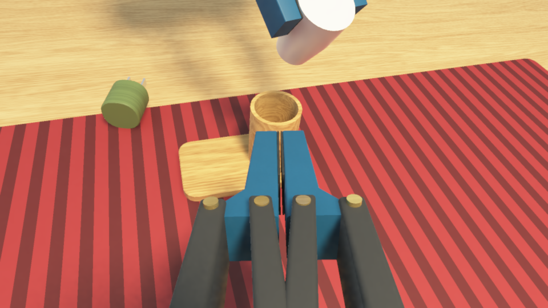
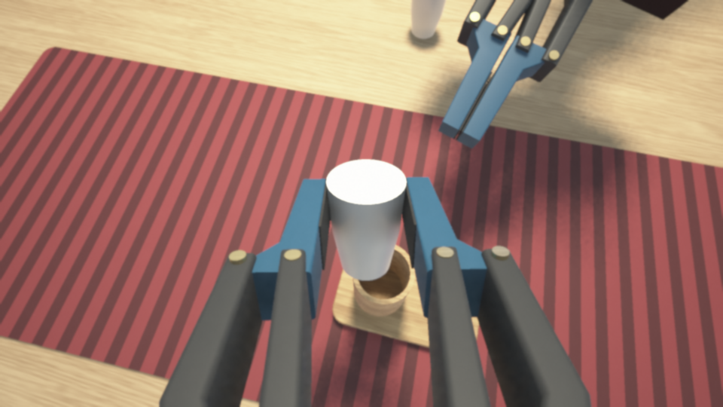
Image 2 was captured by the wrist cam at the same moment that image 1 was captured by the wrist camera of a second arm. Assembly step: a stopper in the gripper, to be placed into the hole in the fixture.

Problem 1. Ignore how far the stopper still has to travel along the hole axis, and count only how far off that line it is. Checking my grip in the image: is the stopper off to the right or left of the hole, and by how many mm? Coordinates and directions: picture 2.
Left, 10.4 mm
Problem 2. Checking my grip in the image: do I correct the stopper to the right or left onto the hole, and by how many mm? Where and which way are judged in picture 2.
Right, 10.4 mm
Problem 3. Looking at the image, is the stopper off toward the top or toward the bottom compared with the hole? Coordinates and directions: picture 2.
It's off toward the bottom of the image.
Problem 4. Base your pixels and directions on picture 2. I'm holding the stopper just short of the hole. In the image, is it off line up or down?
down
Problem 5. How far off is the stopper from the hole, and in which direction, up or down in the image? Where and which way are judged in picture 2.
4.6 mm down
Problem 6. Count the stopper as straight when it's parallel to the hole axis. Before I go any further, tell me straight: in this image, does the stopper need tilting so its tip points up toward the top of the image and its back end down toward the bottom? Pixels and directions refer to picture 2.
Yes
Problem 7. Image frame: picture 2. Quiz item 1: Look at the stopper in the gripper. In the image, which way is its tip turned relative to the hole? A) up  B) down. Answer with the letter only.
B
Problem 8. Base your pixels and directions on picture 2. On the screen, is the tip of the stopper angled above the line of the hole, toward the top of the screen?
No
